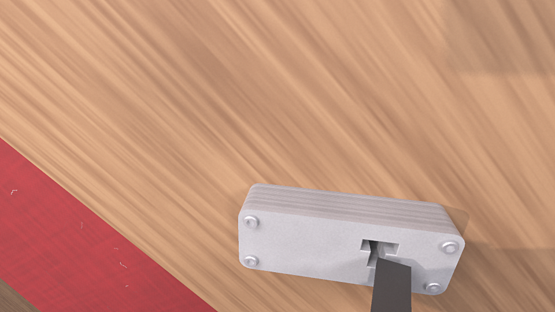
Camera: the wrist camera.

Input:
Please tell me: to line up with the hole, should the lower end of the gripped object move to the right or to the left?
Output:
left
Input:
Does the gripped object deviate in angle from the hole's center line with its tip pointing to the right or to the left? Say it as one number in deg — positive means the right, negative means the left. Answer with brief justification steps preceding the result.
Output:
Tip at (391, 272)
10 mm back along its center line: (389, 293)
If it were straight, that would be at (396, 293)
The difference has a component of 6.9 px to the left
At about 2.86 px/mm, that's 6.9 / 2.86 = 2.4 mm
Its tail end leans asin(2.4 / 10) = 14° that way, so its tip points to the right
Answer: 14
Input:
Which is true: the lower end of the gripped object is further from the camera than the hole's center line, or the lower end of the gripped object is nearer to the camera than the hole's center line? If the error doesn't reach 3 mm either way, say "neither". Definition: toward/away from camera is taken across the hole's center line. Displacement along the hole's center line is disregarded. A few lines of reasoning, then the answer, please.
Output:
Tip at (391, 272), hole at (377, 255)
Gap along the axis ≈ 2.8 mm
Pushed straight in, it lands at (389, 266)
Its miss has a component of 12.7 px further from the camera
Scale that way ≈ 1.9 px/mm
Offset = 12.7 / 1.9 = 6.7 mm
Answer: further
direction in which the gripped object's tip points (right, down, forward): [0.36, -0.48, 0.80]
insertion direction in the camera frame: [0.15, -0.43, 0.89]
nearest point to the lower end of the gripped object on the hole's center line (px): (378, 260)
